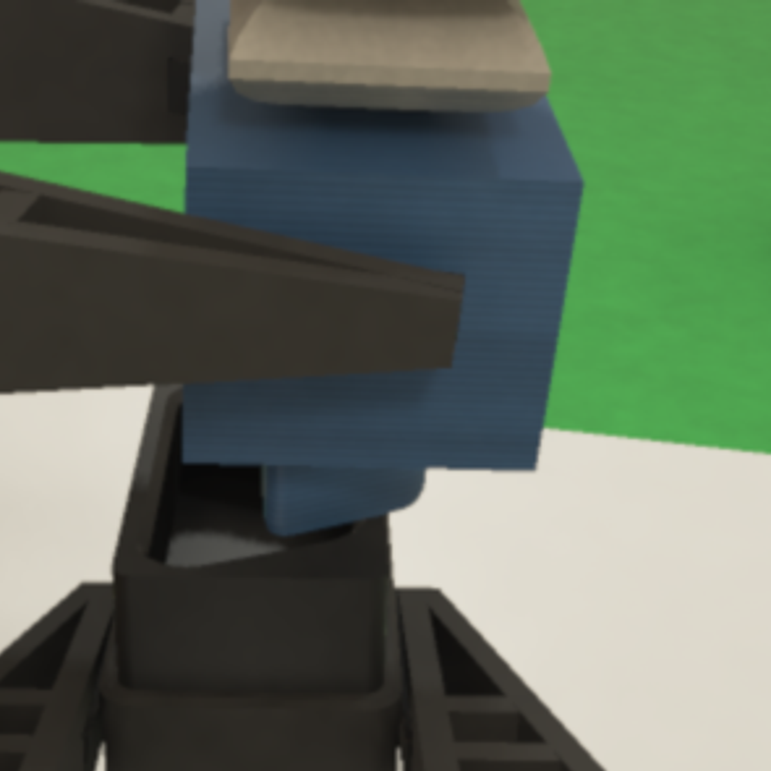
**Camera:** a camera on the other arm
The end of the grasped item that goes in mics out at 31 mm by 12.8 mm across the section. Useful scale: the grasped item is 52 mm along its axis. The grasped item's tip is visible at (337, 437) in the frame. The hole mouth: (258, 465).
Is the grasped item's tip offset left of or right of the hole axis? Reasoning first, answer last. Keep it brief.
Tip at (337, 437), hole at (258, 465)
Gap along the axis ≈ 4.6 mm
Pushed straight in, it lands at (336, 487)
Its miss has a component of 78.0 px right
Scale that way ≈ 11.61 px/mm
Offset = 78.0 / 11.61 = 6.7 mm
Final answer: Right

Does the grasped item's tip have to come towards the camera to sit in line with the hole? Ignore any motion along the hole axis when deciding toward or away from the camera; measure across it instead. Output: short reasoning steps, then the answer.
Tip at (337, 437), hole at (258, 465)
Gap along the axis ≈ 4.6 mm
Pushed straight in, it lands at (336, 487)
Its miss has a component of 20.8 px towards the camera
Scale that way ≈ 5.08 px/mm
Offset = 20.8 / 5.08 = 4.1 mm
Final answer: No

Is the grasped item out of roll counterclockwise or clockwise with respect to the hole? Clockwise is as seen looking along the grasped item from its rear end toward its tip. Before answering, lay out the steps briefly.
Across its tip, its midline runs from (264, 435) to (409, 439)
Matched to the hole, that would run from (264, 433) to (409, 441)
So it's rolled about 3° counterclockwise
Final answer: Counterclockwise

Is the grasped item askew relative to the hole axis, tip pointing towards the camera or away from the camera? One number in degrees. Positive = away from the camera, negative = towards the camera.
6

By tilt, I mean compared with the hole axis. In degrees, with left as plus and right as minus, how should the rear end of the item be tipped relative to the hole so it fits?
+2°

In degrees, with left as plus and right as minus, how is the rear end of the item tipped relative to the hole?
-2°
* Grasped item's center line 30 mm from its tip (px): (365, 78)
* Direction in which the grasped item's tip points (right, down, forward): [-0.05, 0.79, 0.61]
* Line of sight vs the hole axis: 65 degrees
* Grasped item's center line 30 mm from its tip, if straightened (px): (346, 65)
